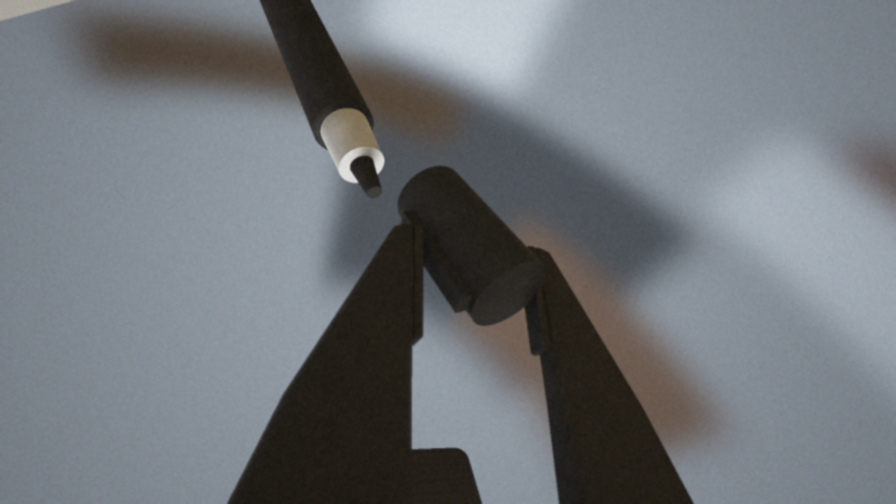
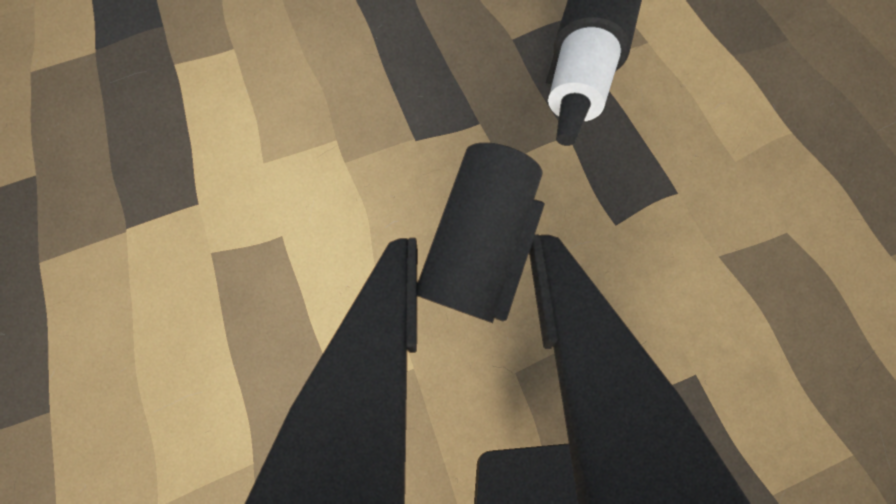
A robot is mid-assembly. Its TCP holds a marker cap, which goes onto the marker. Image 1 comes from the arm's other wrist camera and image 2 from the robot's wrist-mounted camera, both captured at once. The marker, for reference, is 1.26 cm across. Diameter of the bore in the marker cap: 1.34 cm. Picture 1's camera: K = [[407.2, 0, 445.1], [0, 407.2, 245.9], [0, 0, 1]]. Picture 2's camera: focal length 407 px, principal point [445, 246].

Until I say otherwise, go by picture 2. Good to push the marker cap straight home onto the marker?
No. Swing the marker cap's back end 10° nearer to the camera, pivoting on its leading end. Move the marker cap 11 mm to the right and 4 mm nearer to the camera. Then slide it straight on.
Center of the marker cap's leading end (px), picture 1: [429, 196]
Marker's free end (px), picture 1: [374, 192]
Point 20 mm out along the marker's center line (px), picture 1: [405, 259]
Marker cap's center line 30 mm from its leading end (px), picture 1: [503, 286]
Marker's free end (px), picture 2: [565, 140]
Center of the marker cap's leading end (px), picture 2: [504, 162]
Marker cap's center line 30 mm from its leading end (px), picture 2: [456, 297]
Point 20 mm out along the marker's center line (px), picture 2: [541, 227]
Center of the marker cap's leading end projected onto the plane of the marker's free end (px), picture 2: [511, 137]
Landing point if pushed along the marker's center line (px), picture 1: [419, 178]
